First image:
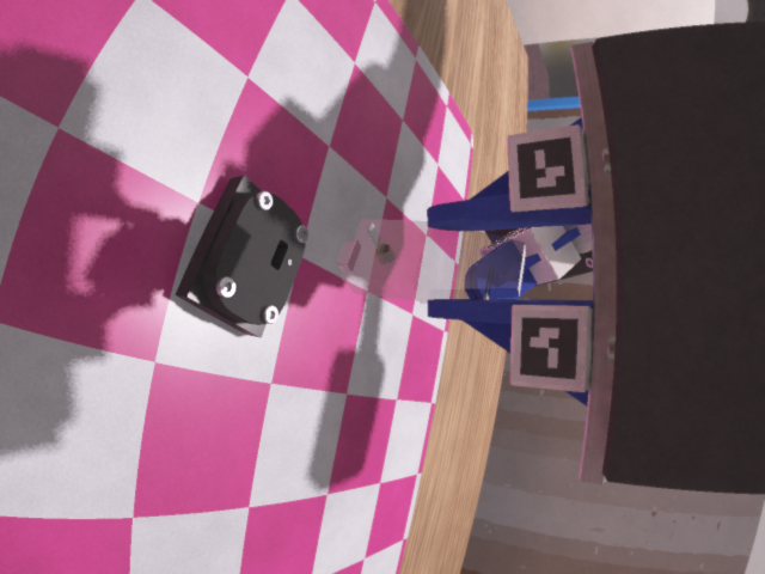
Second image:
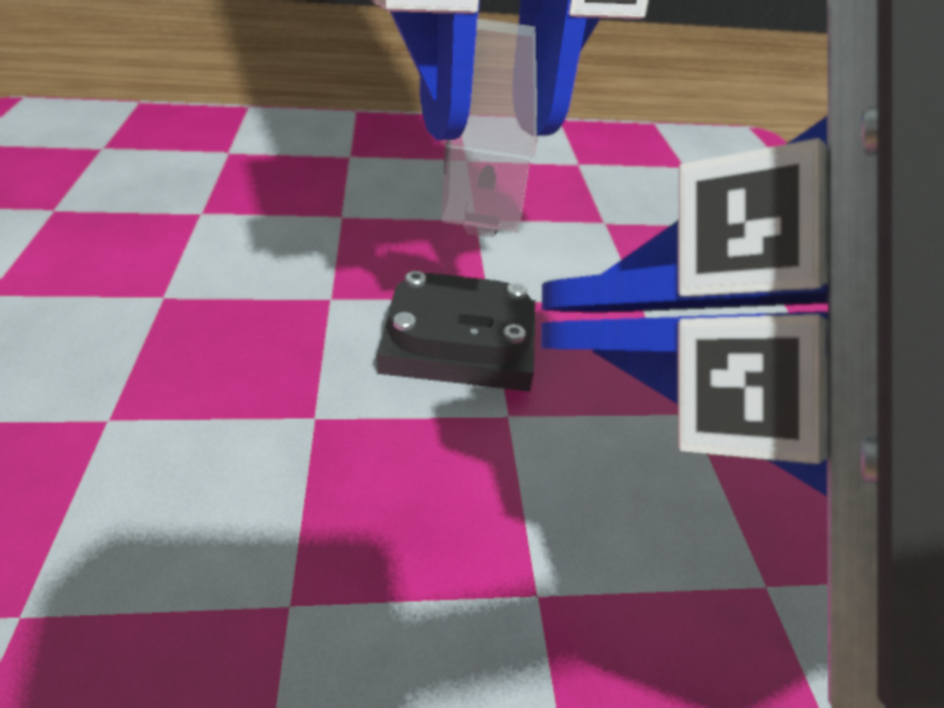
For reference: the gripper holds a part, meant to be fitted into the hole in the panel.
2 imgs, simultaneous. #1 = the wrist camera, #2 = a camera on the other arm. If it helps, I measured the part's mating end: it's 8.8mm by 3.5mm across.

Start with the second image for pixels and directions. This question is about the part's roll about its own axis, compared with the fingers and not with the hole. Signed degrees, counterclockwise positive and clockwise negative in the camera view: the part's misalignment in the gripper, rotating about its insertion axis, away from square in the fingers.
-28.8°

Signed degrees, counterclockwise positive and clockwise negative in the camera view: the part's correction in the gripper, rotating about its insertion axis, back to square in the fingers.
28.8°

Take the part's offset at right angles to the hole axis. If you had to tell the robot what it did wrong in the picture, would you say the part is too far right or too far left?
I'd say it's too far left.

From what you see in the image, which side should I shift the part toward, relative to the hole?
The right

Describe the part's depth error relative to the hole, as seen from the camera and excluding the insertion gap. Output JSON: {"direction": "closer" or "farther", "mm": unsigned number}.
{"direction": "farther", "mm": 1.7}

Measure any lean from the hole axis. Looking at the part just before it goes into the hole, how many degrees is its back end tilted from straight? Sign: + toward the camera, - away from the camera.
+7.4°

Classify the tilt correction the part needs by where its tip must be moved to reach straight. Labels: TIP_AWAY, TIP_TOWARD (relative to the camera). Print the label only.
TIP_TOWARD

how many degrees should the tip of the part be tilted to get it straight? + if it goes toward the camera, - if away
+7.4°
